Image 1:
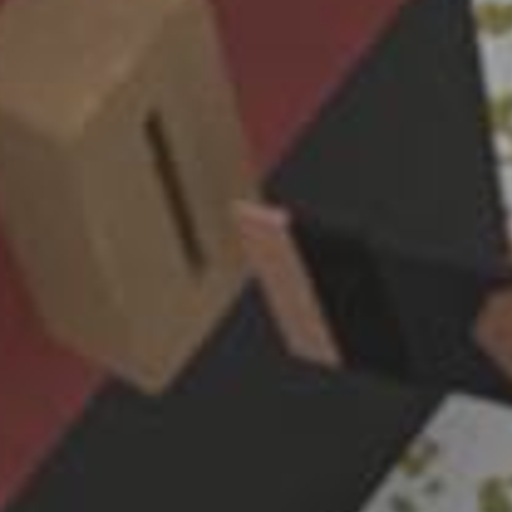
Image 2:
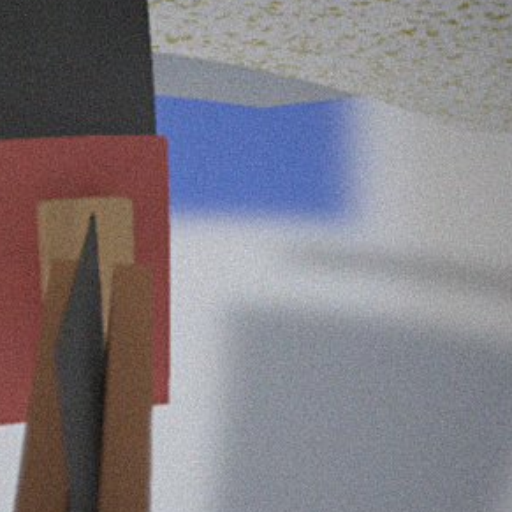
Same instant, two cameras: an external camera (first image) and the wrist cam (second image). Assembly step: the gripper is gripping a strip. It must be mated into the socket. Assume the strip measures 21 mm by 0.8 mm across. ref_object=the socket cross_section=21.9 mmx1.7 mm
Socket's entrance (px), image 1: [178, 199]
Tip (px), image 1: [264, 279]
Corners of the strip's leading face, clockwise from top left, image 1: [235, 200], [295, 343], [291, 353], [231, 210]
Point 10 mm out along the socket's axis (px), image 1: [294, 264]
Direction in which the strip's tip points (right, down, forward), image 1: [-0.94, -0.27, 0.19]
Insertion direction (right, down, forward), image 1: [-0.84, -0.50, 0.21]
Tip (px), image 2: [98, 276]
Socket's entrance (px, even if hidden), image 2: [92, 301]
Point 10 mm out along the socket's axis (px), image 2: [105, 315]
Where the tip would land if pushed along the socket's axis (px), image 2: [90, 269]
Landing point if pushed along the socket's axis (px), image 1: [192, 238]

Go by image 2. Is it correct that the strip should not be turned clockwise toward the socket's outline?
No

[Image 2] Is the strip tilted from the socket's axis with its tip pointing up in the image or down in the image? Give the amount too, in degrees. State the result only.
Up, 4 deg

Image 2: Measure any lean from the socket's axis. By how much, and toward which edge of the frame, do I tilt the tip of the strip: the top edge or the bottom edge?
4° toward the bottom edge

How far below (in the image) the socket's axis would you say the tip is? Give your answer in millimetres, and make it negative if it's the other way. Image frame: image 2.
-5.7

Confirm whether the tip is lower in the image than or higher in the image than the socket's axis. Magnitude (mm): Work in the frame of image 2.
Higher, 5.7 mm

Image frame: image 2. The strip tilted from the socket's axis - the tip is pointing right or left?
Right

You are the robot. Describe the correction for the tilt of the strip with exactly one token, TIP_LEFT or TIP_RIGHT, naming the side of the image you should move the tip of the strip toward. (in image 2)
TIP_LEFT

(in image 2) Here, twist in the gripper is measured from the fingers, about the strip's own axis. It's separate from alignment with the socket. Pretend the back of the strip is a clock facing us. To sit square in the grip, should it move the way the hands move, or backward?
It should move the way the hands move, 8°.

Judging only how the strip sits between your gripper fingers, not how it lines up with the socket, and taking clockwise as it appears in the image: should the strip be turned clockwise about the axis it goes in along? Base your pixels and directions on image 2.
Yes
